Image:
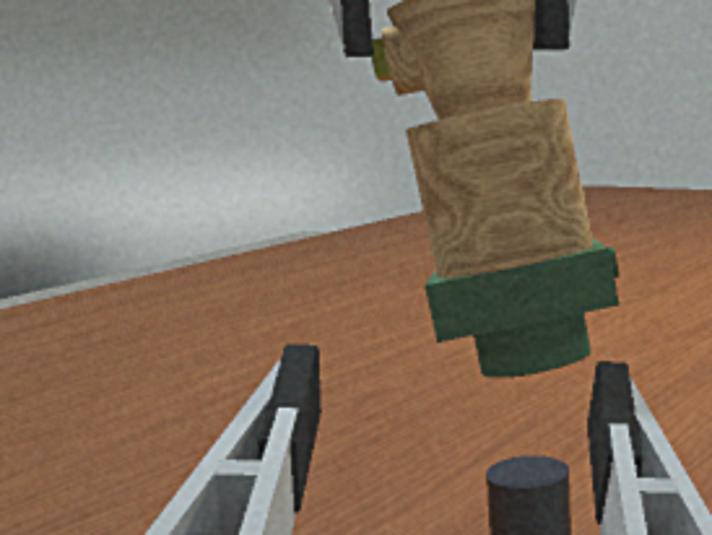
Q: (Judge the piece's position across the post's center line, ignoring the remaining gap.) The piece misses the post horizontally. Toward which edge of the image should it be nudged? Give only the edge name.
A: left

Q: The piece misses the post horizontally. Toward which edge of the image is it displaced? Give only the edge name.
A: right

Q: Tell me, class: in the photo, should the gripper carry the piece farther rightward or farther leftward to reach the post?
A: It should carry it farther leftward.

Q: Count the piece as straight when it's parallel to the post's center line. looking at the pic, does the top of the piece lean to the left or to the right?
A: left

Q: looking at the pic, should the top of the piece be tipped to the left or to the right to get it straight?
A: right

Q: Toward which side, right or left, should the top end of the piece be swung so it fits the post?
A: right

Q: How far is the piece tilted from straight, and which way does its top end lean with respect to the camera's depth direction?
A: 6 degrees, top end away from the camera
